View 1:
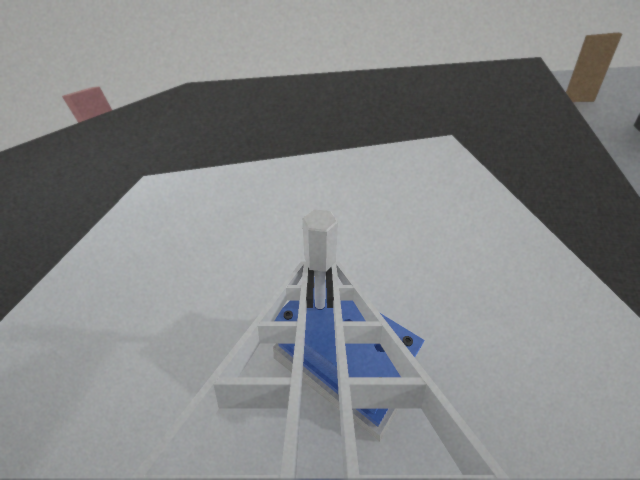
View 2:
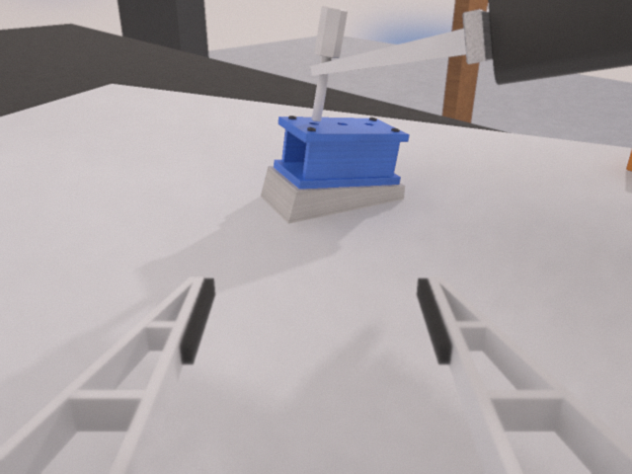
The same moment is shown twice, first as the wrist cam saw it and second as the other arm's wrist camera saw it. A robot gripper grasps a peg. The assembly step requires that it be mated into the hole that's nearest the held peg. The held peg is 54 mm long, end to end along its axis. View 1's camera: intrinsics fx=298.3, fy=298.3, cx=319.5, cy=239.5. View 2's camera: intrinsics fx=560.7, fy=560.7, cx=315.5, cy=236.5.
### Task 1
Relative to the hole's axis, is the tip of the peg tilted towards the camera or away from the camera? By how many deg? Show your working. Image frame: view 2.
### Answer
If it were straight, the peg would be seen about 77° from end-on
It's seen about 78° from end-on
Its rear end leans 78 - 77 = 1° away from the camera, so its tip points towards the camera
Answer: 1° towards
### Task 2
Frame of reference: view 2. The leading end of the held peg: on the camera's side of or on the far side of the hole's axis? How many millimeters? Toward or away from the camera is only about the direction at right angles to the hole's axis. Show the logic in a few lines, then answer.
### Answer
View 2: tip at (316,121), hole at (313,123)
View 1: tip at (320,305), hole at (319,305)
Let g be the gap along the axis, d the offset away from view 2's camera, and s the offset to the right in view 2
s ≈ 0.9 mm
In view 2 it looks 1.4 mm out along the axis: 0.97 g + 0.22 d = 1.4
In view 1 it looks 0.2 mm across the axis (right is positive): 0.94 d + 0.35 s = 0.2
Solving: g = 1.5 mm, d = -0.1 mm
Answer: 0.1 mm to the camera's side
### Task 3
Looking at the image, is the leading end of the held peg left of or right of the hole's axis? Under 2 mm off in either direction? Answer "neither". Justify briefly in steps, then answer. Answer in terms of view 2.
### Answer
Tip at (316,121), hole at (313,123)
Gap along the axis ≈ 1.5 mm
Pushed straight in, it lands at (315,124)
Its miss has a component of 1.8 px right
Scale that way ≈ 1.96 px/mm
Offset = 1.8 / 1.96 = 0.9 mm
Answer: neither
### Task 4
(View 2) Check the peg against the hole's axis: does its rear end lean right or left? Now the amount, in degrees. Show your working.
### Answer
Tip at (316,121)
50 mm back along its center line: (333,16)
If it were straight, that would be at (329,16)
The difference has a component of 3.5 px right
At about 2.12 px/mm, that's 3.5 / 2.12 = 1.7 mm
Its rear end leans asin(1.7 / 50) = 2° that way, so its tip points left
Answer: 2° right
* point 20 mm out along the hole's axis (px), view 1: (318,279)
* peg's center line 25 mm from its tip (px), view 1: (320,271)
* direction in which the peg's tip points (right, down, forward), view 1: [0.00, 0.71, 0.71]
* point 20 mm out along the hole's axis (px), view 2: (319,83)
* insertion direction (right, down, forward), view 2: [-0.13, 0.90, 0.41]
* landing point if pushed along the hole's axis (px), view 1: (320,307)
